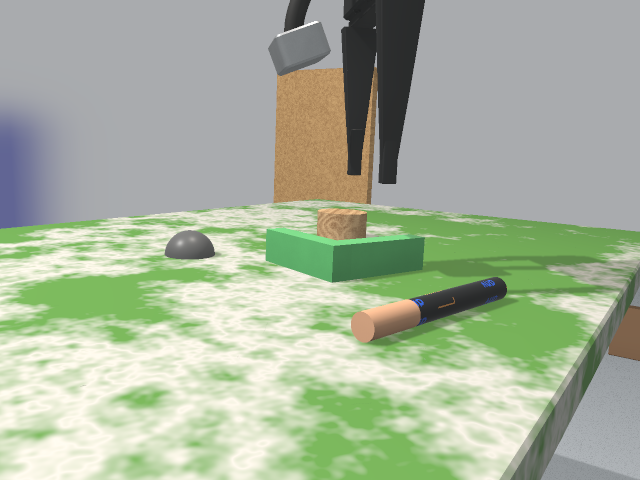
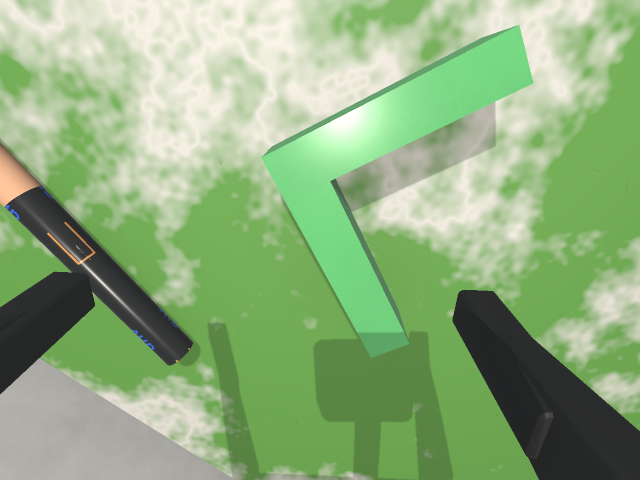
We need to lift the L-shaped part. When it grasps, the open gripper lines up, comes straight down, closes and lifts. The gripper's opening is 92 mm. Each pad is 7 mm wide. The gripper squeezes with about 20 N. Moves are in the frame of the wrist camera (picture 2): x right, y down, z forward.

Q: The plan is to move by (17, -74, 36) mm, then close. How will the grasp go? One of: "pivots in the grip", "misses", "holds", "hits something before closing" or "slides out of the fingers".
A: hits something before closing

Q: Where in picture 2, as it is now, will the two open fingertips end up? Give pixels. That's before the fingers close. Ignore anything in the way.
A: (207, 67) and (464, 78)

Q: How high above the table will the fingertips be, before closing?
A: 14 mm
